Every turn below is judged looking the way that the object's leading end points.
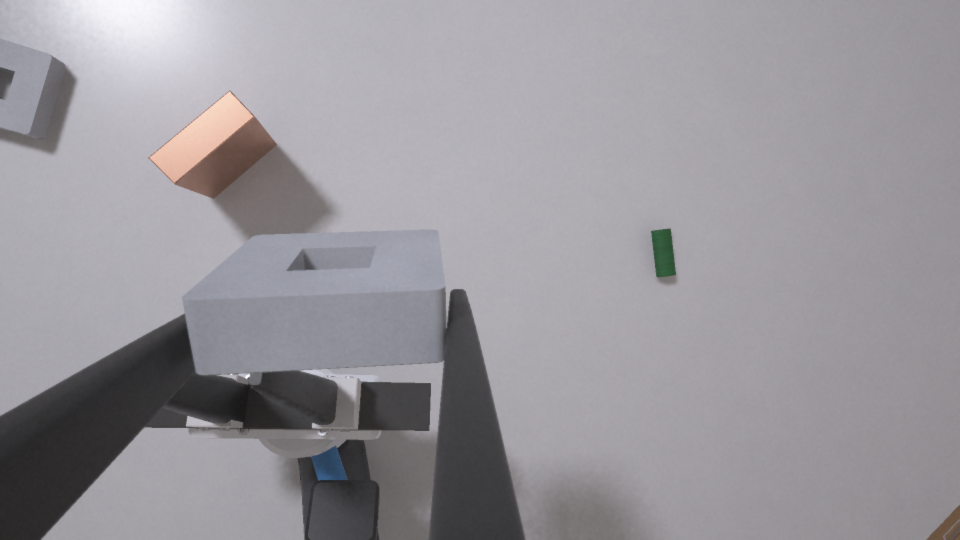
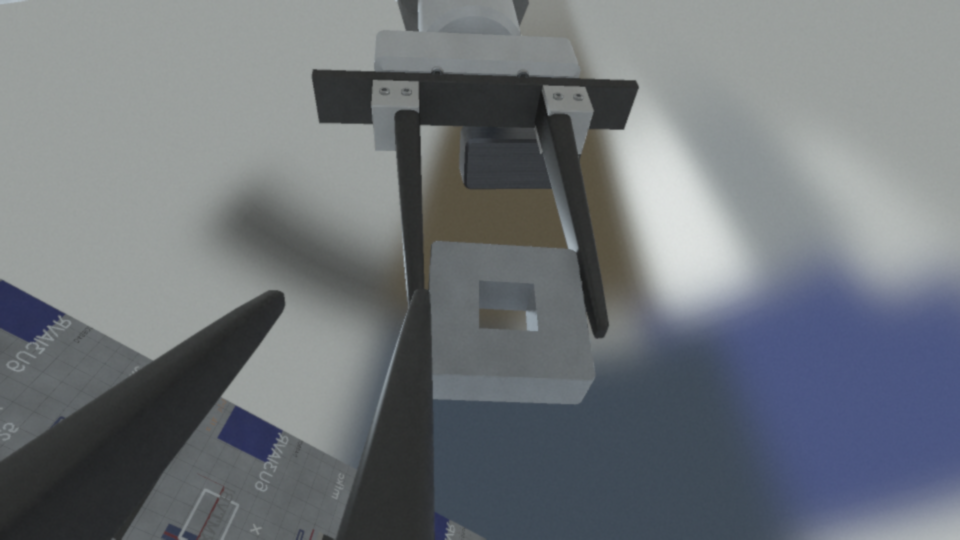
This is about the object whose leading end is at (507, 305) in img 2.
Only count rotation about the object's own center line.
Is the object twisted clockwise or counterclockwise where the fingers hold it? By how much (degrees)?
4° counterclockwise
